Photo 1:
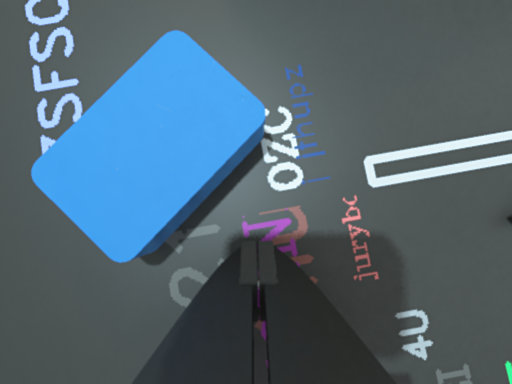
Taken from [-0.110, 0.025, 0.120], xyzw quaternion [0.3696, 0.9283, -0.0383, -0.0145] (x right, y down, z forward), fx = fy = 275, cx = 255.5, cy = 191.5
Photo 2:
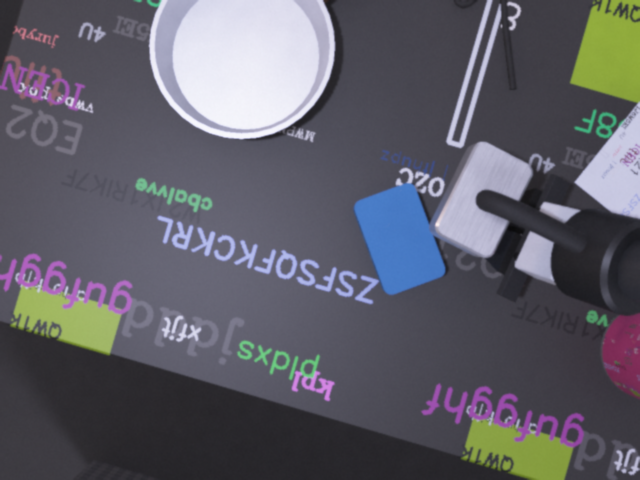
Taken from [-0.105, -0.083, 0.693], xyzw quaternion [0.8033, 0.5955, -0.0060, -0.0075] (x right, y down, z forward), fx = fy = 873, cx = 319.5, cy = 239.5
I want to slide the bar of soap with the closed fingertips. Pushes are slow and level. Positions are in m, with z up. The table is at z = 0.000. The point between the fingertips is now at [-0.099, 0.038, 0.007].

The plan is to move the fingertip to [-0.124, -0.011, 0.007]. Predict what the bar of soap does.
It slides, and turns counterclockwise by about 25° (seen from above).

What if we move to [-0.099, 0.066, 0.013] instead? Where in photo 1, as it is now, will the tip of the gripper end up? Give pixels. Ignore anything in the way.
[308, 315]

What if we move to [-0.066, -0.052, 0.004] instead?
[57, 154]
